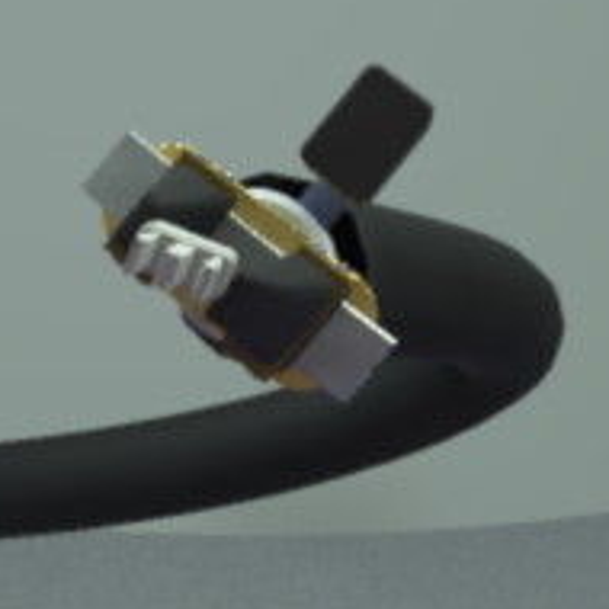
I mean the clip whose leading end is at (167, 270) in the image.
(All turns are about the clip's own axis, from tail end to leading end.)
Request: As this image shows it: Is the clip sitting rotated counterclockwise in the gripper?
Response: yes
